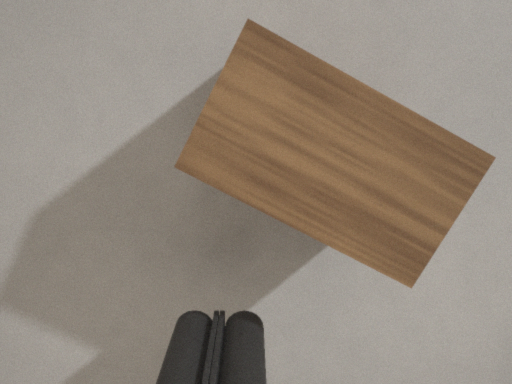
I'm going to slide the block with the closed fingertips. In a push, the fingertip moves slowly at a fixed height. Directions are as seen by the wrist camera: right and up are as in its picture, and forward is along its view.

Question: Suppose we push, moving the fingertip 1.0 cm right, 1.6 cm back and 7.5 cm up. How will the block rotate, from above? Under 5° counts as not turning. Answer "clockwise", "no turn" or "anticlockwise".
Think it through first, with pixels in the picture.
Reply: The push goes from [219, 328] to [249, 86].
In the picture, it goes mostly up.
The center of mass is at [317, 147].
The push's line passes left of the center of mass.
Pushing up, left of the center of mass, turns it clockwise.
Answer: clockwise

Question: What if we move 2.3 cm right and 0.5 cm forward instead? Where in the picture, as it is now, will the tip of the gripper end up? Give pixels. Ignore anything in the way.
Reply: [288, 324]

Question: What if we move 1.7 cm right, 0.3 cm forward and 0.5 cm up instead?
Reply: [271, 309]

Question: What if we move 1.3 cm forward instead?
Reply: [222, 317]
